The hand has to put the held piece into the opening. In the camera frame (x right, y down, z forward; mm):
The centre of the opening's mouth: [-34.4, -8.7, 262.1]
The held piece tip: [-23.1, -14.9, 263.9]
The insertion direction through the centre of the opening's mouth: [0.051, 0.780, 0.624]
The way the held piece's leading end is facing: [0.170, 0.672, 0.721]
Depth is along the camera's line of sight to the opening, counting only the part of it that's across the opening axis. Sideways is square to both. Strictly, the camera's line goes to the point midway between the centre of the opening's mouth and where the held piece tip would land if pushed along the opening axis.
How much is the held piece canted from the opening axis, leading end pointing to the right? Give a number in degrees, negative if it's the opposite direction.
8
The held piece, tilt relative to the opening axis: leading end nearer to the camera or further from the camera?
Further
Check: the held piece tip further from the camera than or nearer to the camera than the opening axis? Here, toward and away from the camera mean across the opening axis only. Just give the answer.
Further
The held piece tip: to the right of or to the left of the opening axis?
Right
